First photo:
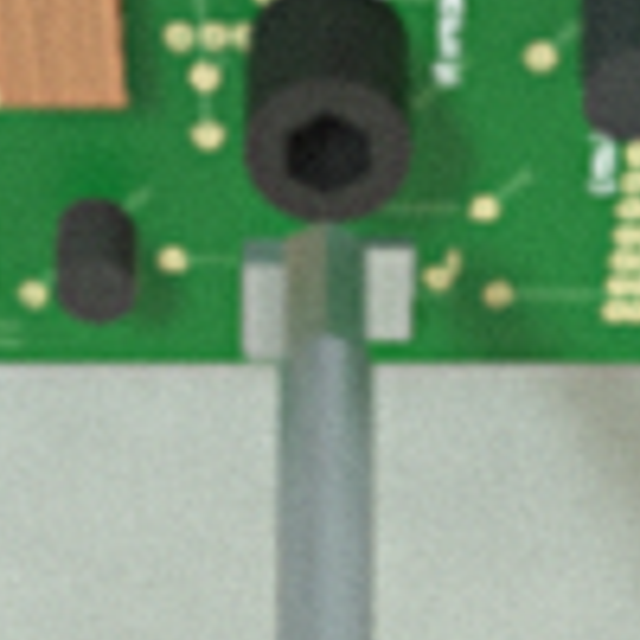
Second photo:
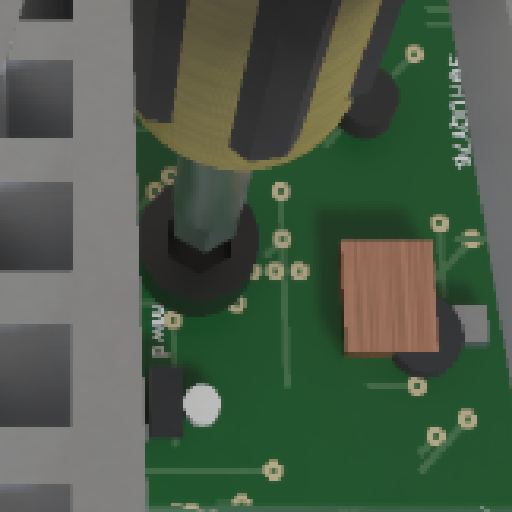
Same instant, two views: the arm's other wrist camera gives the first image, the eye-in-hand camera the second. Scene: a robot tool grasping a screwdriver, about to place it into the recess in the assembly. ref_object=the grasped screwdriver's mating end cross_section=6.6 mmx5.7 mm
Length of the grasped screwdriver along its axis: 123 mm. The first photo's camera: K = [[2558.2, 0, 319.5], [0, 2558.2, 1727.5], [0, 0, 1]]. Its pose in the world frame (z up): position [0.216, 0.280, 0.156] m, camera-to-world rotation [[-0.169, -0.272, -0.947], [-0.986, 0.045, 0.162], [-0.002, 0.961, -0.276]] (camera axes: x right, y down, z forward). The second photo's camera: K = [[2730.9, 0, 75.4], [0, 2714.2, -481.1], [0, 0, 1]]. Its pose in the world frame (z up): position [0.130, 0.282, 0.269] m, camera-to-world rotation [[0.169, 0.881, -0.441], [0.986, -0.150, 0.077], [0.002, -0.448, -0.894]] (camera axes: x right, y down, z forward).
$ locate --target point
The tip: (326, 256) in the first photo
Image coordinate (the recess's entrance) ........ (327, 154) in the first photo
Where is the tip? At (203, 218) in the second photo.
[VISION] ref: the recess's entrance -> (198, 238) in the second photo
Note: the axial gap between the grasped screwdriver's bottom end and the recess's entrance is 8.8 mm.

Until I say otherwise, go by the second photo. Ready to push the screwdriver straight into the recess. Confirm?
Yes. It's lined up and straight, so slide it straight in.
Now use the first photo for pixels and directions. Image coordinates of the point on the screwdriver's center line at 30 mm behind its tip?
(325, 627)
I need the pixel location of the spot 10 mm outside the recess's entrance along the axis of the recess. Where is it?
(327, 270)
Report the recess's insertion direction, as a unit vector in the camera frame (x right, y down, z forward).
[0.00, -0.96, 0.28]
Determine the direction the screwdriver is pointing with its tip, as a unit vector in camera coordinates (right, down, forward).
[0.00, -0.96, 0.27]
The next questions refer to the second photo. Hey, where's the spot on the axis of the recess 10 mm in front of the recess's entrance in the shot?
(203, 216)
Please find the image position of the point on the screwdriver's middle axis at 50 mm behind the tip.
(232, 76)
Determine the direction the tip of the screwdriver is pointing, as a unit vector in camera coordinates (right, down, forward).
[0.00, 0.45, 0.89]
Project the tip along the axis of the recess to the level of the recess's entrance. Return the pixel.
(199, 238)
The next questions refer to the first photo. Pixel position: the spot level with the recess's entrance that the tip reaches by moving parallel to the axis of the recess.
(326, 154)
